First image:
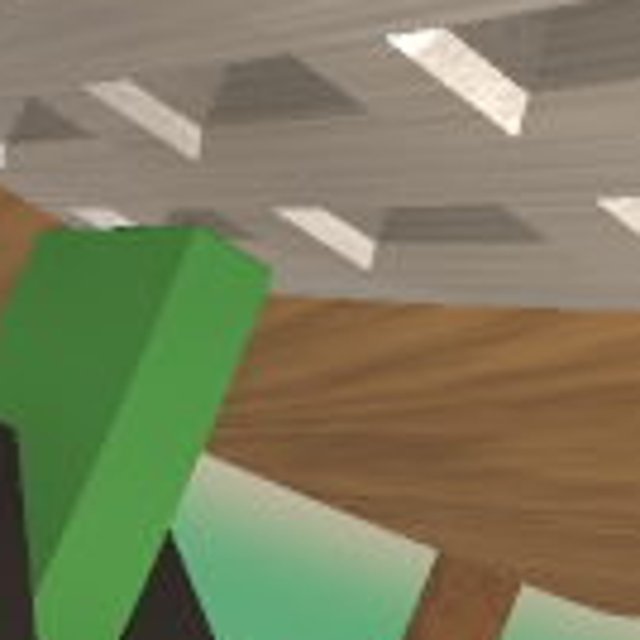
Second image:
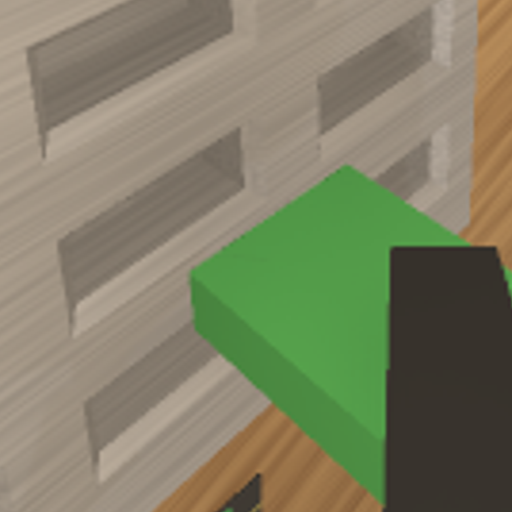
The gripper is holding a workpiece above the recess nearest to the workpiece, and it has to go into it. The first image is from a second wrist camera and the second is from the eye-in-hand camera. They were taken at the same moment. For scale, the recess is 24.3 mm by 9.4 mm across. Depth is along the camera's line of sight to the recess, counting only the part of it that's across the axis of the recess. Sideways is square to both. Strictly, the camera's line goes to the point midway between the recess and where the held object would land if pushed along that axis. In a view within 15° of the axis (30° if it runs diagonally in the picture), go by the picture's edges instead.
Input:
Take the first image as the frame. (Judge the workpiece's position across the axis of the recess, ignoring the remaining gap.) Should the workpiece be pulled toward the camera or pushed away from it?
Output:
pulled

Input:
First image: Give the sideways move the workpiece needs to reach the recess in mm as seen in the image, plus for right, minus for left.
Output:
+2.3 mm

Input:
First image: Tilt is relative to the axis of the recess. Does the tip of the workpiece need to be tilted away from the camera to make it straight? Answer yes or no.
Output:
no
